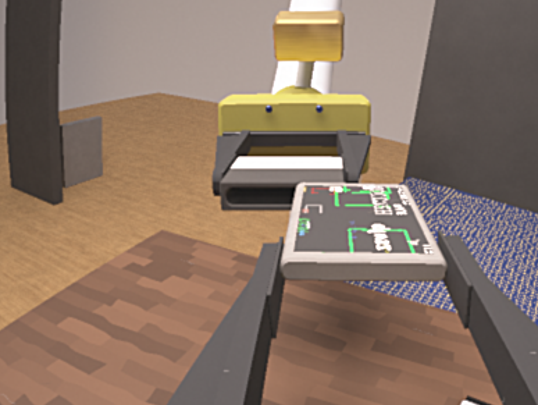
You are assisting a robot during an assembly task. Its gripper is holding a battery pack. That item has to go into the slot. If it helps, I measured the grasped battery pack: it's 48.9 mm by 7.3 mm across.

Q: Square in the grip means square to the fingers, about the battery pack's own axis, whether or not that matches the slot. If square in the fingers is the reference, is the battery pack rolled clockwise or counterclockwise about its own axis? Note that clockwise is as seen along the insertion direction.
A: Clockwise

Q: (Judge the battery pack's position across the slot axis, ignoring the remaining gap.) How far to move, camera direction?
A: 5 mm away from the camera.

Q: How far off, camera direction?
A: 5 mm too close to the camera.
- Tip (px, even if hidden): (352, 191)
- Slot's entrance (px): (281, 196)
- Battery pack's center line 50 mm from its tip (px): (358, 231)
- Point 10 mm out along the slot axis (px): (279, 203)
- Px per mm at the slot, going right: 2.3
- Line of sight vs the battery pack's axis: 16°
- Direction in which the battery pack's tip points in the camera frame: [-0.08, -0.41, 0.91]
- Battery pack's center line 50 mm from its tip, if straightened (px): (358, 231)
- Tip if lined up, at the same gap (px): (281, 196)
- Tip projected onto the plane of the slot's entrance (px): (352, 190)
